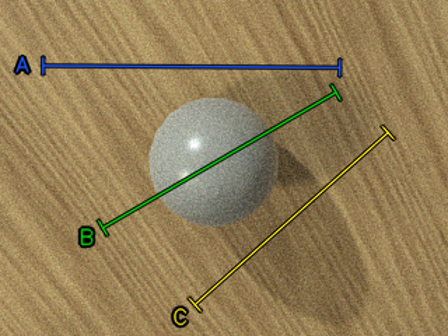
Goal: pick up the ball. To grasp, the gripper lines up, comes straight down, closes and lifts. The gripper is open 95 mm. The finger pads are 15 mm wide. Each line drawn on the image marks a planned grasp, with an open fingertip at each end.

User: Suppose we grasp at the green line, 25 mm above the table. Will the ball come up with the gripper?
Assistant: Yes
